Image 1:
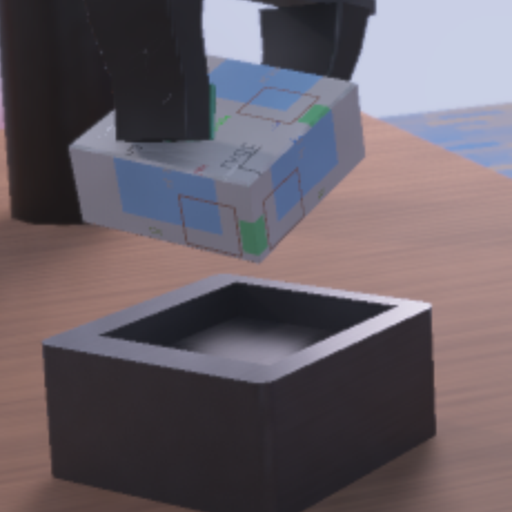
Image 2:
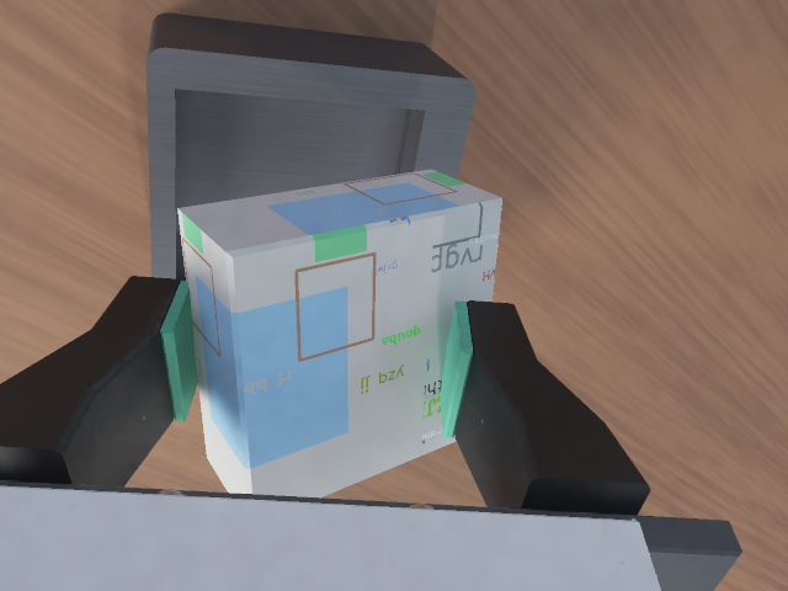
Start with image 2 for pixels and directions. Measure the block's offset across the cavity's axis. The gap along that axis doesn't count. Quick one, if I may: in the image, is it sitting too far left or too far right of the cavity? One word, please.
left

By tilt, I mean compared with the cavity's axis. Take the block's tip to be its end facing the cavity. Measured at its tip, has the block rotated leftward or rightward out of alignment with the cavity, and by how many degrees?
Leftward, 19.2°

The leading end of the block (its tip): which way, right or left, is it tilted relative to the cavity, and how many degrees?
Left, 19.2°

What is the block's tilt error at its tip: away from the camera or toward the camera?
The tip is off by 2.2° away from the camera.

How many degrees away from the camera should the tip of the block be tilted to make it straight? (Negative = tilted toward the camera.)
-2.2°

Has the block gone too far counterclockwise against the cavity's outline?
Yes

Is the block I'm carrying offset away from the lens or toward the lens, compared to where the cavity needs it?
It's offset away from the lens.
